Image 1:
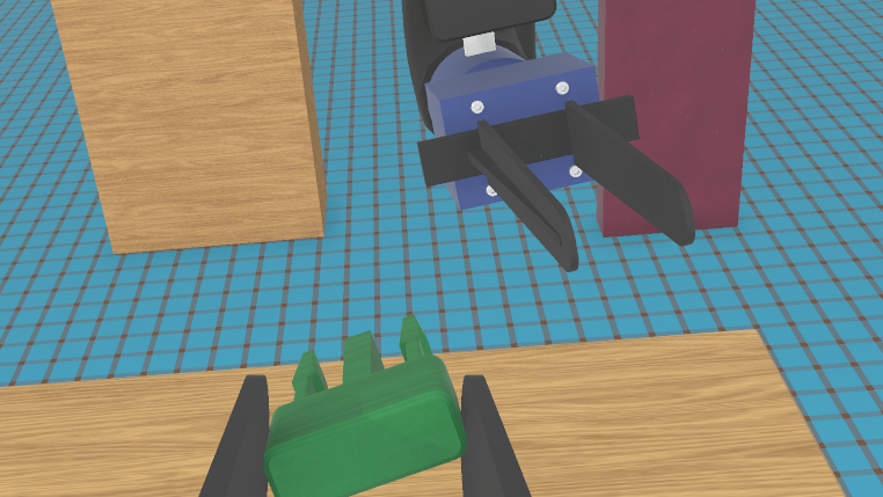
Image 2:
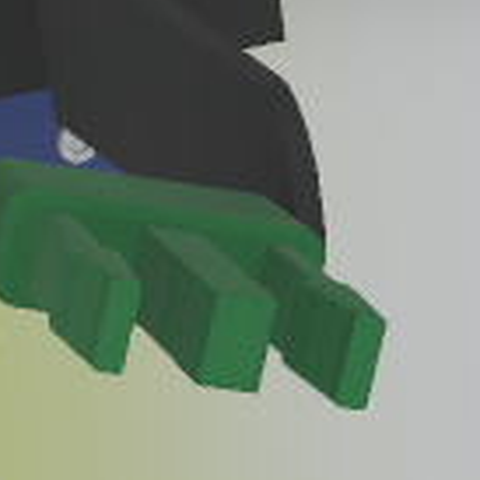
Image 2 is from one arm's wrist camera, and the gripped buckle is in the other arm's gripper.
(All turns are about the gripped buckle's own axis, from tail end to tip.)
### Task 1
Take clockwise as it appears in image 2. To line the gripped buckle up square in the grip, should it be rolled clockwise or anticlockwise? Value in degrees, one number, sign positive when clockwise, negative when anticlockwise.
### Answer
-20
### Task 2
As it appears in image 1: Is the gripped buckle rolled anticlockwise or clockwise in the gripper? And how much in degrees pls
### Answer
20° anticlockwise
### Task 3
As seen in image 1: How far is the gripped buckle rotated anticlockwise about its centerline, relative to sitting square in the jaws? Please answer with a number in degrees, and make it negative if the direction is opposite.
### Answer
20
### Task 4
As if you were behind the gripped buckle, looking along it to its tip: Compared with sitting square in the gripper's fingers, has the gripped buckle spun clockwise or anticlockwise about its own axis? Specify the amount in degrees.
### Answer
20° anticlockwise
